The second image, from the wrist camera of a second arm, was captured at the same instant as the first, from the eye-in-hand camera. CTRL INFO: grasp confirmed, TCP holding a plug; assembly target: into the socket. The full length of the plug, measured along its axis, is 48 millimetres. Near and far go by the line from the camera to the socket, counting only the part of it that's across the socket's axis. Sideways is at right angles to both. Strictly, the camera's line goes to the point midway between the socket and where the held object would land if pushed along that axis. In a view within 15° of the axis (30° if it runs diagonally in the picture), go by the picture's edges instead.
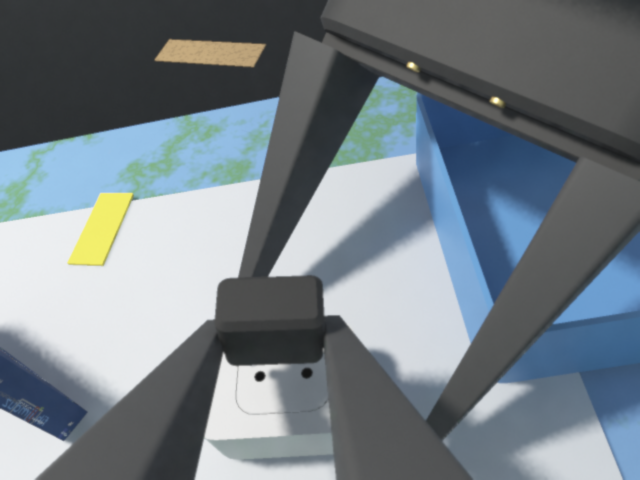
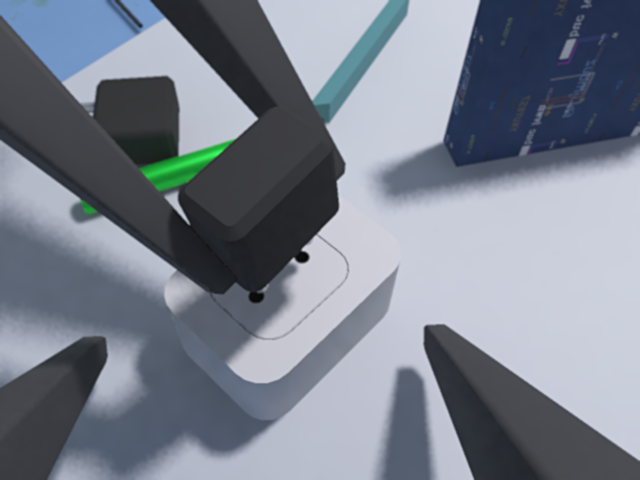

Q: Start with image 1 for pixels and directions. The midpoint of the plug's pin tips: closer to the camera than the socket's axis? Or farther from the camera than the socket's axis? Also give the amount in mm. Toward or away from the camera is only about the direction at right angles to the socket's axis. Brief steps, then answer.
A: Image 1: bottom at (277, 361), socket at (283, 374)
Image 2: bottom at (284, 262), socket at (279, 276)
Let g be the gap along the axis, d the offset away from image 1's camera, and s the offset to the right in image 1
s ≈ 0.4 mm
In image 1 it looks 5.4 mm out along the axis: 0.42 g + 0.91 d = 5.4
In image 2 it looks 3.8 mm out along the axis: 0.52 g - 0.32 d - 0.79 s = 3.8
Solving: g = 9.0 mm, d = 1.8 mm
Final answer: farther, 1.8 mm
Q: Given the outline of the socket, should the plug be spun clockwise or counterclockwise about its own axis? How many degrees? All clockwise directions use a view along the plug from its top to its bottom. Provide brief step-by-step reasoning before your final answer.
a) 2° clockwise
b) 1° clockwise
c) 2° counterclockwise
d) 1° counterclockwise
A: Across its bottom, its midline runs from (247, 362) to (307, 360)
Matched to the socket, that would run from (247, 361) to (307, 361)
So it's rolled about 2° counterclockwise
Final answer: a
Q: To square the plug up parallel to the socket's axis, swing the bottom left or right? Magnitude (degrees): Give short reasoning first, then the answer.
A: Bottom at (277, 361)
30 mm back along its center line: (273, 325)
If it were straight, that would be at (259, 326)
The difference has a component of 12.1 px right
At about 2.98 px/mm, that's 12.1 / 2.98 = 4.1 mm
Its top leans asin(4.1 / 30) = 8° that way, so its bottom points left
Final answer: right, 8°
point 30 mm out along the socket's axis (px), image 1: (266, 342)
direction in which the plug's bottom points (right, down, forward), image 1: [-0.01, 0.59, 0.80]
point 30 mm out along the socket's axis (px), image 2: (275, 215)
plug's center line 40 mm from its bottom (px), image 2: (260, 184)
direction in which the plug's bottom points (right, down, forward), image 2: [0.08, 0.47, 0.88]
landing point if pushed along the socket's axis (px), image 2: (284, 279)
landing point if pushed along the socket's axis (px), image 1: (282, 370)
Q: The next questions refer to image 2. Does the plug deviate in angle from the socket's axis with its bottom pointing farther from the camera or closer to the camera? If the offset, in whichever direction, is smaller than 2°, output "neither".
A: farther
